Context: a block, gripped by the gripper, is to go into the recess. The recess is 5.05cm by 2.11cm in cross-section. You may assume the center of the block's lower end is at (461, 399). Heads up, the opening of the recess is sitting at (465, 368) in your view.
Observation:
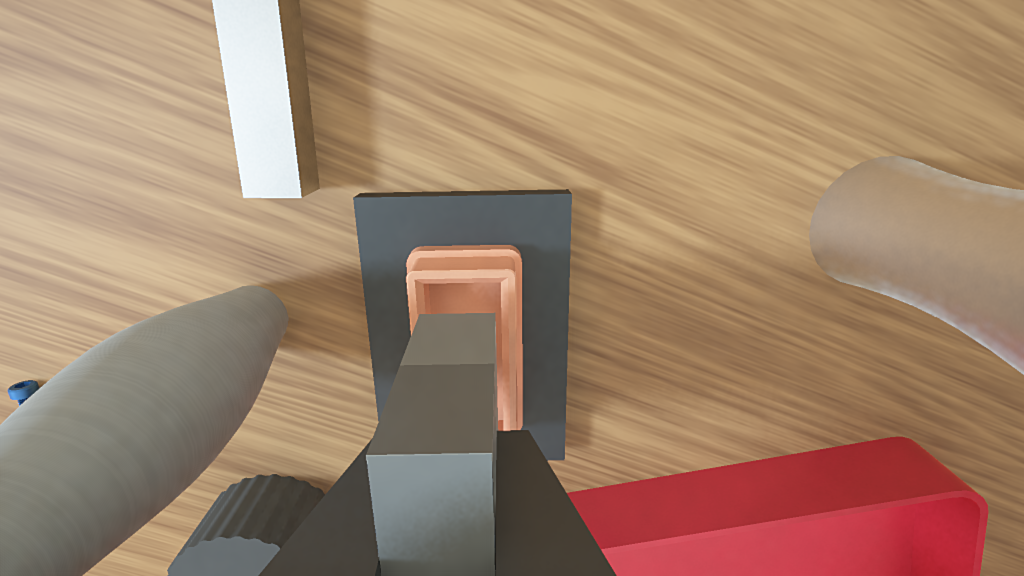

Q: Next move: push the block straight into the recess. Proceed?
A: Yes. It's lined up and straight, so slide it straight in.
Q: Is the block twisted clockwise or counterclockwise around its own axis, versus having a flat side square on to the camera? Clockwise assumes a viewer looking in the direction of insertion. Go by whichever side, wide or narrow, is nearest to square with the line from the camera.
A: Counterclockwise
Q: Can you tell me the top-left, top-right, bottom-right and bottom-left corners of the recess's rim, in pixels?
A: (422, 286), (500, 284), (503, 442), (433, 444)
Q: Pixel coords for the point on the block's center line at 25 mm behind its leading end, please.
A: (453, 462)
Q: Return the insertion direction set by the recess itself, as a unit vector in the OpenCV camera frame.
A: [-0.01, -0.34, 0.94]
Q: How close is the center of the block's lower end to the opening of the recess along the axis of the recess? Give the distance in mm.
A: 16.0 mm
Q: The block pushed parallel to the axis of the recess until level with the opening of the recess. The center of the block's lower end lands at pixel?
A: (465, 369)
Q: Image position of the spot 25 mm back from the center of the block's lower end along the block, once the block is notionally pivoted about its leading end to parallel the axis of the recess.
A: (453, 462)
